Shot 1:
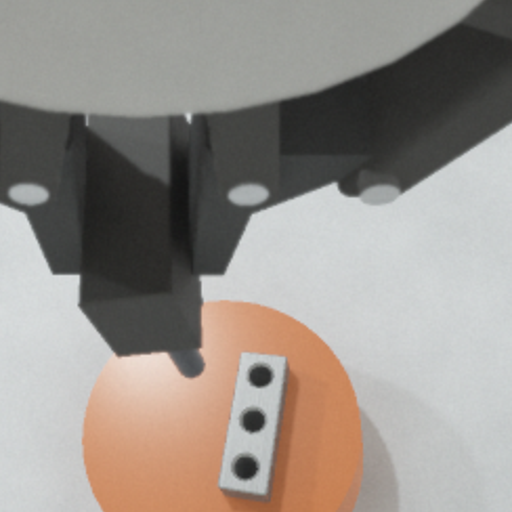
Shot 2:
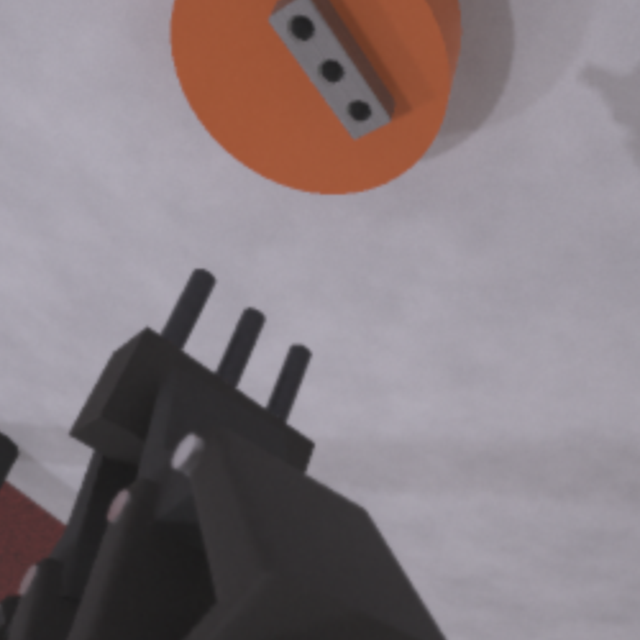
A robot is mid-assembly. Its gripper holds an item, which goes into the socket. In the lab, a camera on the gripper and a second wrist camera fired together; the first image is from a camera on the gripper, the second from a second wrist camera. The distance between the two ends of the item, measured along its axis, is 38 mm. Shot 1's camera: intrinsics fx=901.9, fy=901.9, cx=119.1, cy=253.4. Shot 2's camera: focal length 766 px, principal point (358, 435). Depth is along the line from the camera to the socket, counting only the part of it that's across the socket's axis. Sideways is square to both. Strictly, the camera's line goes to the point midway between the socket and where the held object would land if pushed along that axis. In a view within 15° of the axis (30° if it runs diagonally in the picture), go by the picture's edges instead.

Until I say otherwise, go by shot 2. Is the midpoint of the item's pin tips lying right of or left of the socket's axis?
right
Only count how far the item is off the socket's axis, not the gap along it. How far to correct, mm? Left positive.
3 mm
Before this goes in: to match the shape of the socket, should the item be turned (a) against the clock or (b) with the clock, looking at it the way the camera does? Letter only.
b
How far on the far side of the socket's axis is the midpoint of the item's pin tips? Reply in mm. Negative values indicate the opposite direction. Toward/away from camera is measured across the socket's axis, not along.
+3
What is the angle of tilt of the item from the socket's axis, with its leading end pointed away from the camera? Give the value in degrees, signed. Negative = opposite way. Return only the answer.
-2
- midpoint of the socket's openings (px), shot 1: (253, 419)
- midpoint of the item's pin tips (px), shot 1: (190, 302)
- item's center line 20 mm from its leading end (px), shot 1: (160, 246)
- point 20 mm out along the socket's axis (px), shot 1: (241, 392)
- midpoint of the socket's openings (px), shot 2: (331, 73)
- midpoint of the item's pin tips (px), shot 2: (254, 316)
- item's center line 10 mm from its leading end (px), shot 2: (236, 355)
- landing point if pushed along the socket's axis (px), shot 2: (340, 88)
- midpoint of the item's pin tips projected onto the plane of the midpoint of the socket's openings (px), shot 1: (248, 436)
